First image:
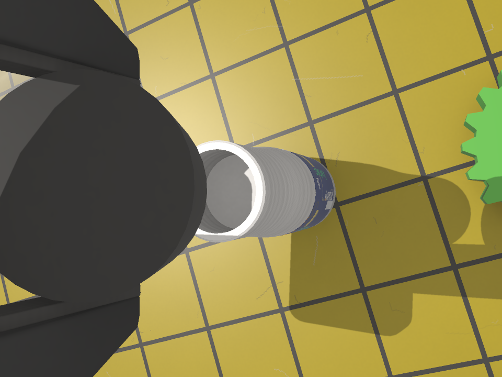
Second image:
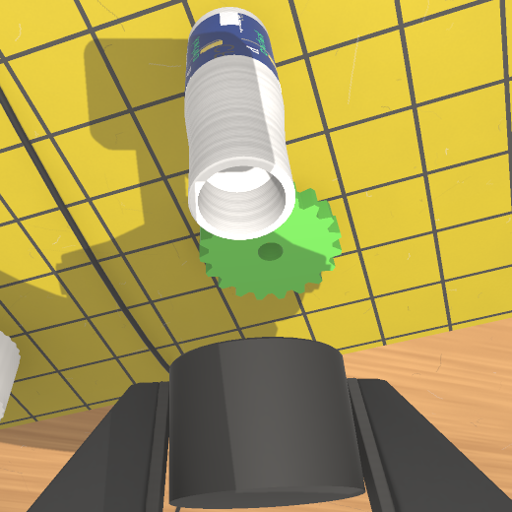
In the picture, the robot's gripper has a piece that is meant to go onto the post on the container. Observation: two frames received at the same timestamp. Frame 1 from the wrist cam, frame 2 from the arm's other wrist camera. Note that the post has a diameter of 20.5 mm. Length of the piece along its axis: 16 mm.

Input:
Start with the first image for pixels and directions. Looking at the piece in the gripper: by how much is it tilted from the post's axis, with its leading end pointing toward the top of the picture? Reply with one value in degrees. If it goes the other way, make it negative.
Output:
-1.5
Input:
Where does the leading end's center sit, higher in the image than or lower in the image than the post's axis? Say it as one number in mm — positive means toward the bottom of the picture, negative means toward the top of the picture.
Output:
0.0
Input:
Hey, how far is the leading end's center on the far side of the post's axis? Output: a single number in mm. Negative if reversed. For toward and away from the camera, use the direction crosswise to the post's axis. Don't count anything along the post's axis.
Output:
-0.5
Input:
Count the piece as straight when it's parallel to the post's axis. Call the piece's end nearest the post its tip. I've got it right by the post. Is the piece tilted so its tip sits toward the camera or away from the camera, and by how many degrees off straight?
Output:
Tip away from the camera, 19.2°
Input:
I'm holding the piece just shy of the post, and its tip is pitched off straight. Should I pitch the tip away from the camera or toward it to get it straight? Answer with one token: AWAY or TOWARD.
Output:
TOWARD
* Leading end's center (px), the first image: x=117, y=189
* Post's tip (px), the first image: x=216, y=191
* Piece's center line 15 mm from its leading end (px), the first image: x=82, y=185
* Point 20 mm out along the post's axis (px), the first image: x=168, y=190
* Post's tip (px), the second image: x=241, y=201
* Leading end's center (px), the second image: x=255, y=364
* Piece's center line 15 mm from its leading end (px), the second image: x=265, y=486
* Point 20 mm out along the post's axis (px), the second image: x=248, y=280
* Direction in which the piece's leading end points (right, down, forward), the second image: [-0.05, -0.81, 0.58]
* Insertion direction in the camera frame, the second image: [-0.02, -0.58, 0.82]
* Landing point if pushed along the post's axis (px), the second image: x=242, y=203
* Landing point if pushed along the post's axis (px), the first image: x=218, y=191
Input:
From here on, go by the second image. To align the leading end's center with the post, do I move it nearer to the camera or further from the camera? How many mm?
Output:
Nearer, 0.5 mm
